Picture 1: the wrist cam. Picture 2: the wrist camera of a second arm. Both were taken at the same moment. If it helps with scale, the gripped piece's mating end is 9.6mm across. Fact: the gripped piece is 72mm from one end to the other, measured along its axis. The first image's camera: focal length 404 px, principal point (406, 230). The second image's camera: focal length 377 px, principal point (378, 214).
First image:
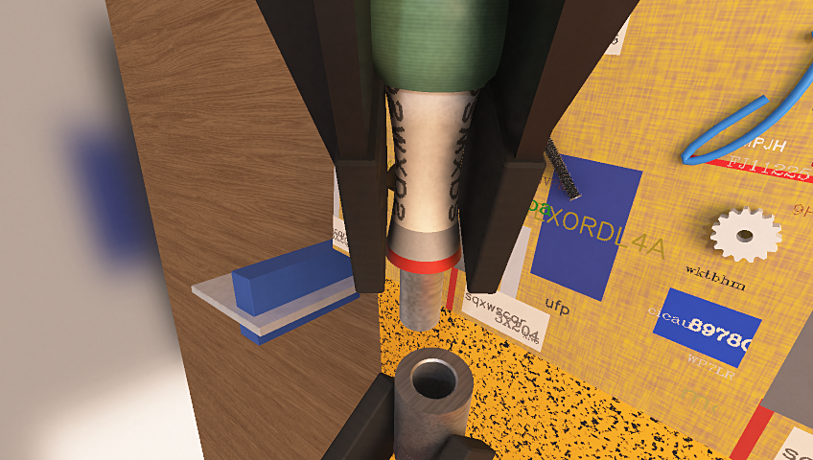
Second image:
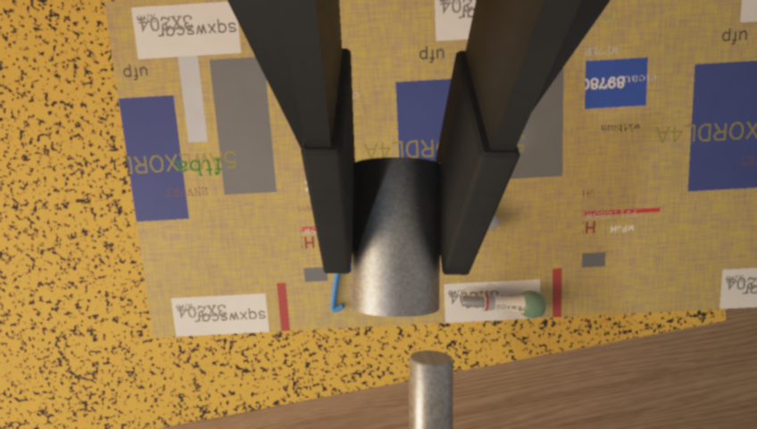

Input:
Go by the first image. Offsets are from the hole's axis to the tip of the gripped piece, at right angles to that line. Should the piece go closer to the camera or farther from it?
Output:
Closer

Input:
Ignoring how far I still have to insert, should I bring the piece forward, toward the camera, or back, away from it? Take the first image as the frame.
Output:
I should bring it forward.

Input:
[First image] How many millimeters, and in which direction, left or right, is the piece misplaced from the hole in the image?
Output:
4.6 mm, left

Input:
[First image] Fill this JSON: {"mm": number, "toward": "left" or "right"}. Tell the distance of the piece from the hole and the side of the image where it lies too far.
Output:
{"mm": 4.6, "toward": "left"}
